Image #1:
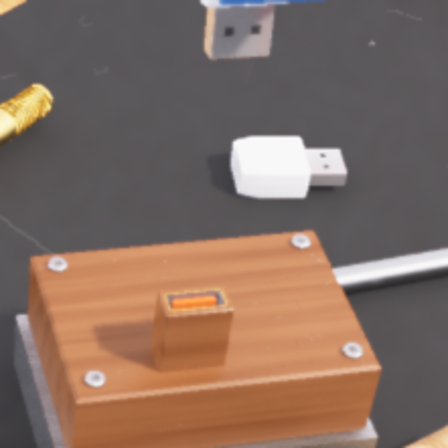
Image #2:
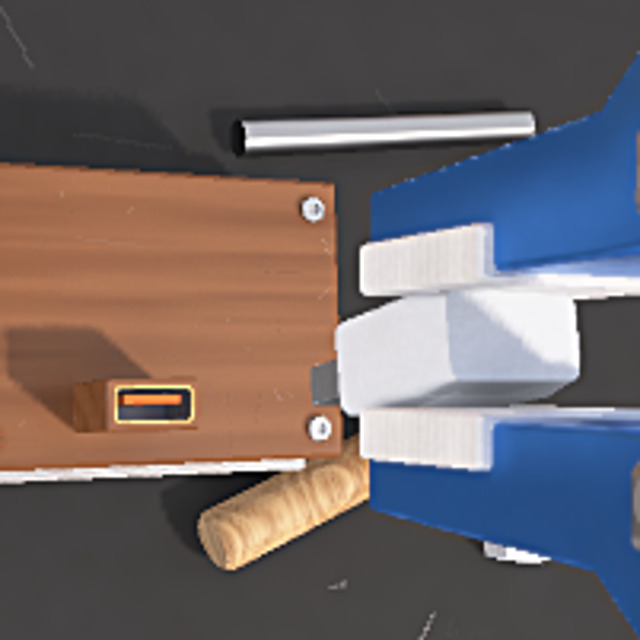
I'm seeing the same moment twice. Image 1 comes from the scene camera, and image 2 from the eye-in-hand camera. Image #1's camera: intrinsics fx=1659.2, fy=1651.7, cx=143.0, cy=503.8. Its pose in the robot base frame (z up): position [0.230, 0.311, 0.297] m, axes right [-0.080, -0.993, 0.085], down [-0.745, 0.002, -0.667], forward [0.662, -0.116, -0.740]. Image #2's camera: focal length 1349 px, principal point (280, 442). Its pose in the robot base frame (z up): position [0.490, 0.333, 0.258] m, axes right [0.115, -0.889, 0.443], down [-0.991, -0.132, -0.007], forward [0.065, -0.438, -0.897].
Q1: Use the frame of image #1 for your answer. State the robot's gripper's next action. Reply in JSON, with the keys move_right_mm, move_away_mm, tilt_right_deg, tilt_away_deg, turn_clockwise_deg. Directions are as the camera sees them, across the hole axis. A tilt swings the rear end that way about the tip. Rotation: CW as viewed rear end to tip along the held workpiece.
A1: {"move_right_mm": -1.0, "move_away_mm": -0.4, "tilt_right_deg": 2, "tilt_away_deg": -6, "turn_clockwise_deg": -1}
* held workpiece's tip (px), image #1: (236, 52)
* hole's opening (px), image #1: (195, 300)
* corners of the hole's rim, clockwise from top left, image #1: (165, 295), (220, 289), (226, 304), (171, 310)
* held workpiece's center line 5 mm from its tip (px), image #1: (239, 28)
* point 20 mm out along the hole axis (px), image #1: (206, 229)
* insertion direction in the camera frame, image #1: [-0.09, 0.67, 0.74]
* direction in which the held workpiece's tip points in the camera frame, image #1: [-0.06, 0.74, 0.67]
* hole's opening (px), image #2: (154, 404)
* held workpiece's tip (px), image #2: (354, 386)
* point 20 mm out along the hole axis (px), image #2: (203, 399)
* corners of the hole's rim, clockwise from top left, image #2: (116, 388), (190, 387), (191, 419), (117, 421)
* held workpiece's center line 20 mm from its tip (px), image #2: (447, 357)
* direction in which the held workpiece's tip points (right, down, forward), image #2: [-0.44, 0.12, 0.89]
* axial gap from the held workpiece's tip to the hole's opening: 63.4 mm
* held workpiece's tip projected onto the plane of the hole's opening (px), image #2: (160, 404)
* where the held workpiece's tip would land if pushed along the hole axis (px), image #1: (200, 299)
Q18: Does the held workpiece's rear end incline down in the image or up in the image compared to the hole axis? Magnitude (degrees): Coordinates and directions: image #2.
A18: 6° up
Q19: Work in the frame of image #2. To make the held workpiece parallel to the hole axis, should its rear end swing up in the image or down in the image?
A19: down
